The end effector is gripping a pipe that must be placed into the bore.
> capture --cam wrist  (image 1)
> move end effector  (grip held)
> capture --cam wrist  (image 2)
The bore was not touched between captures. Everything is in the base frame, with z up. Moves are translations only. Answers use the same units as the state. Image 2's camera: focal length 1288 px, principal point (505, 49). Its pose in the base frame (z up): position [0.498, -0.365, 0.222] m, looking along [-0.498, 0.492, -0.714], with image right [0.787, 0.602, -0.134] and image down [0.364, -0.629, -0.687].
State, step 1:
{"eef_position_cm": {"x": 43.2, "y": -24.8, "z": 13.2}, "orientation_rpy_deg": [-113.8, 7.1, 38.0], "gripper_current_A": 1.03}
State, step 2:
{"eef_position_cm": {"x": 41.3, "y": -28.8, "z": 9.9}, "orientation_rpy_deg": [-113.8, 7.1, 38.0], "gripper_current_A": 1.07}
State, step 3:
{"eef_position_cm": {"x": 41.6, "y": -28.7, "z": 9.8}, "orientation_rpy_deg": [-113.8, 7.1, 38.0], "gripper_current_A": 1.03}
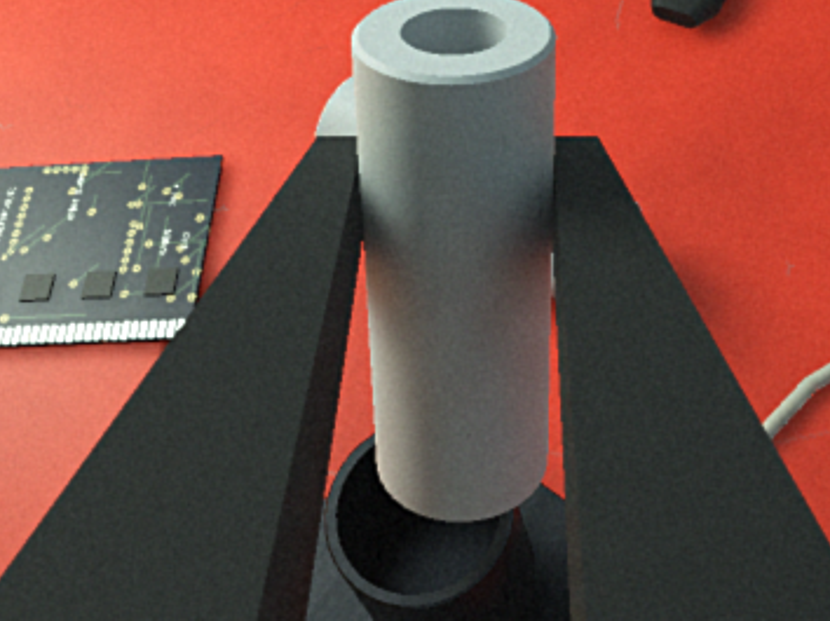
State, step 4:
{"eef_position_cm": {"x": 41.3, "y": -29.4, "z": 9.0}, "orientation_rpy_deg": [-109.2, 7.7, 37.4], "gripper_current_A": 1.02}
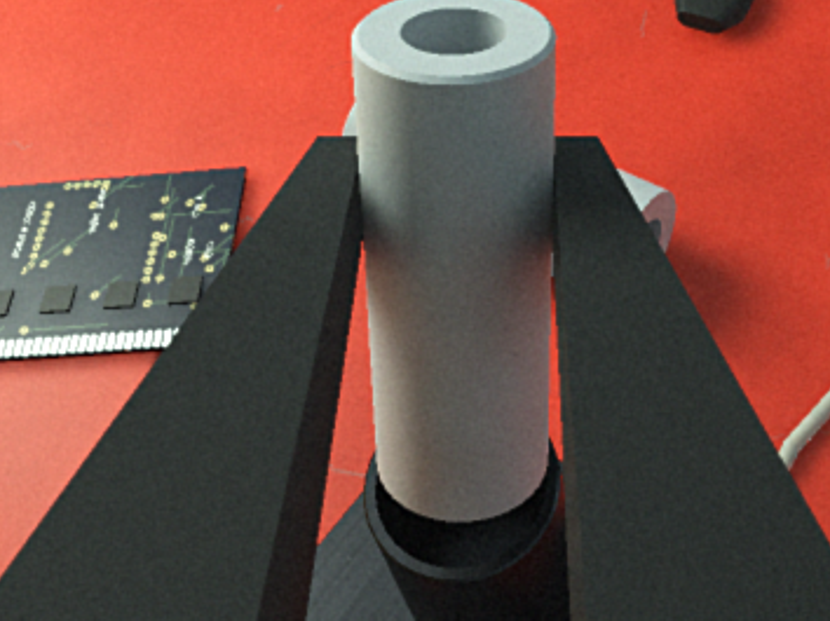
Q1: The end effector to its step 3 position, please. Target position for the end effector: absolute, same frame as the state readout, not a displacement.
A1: {"x": 41.6, "y": -28.7, "z": 9.8}
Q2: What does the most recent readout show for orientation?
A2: [-109.2, 7.7, 37.4]
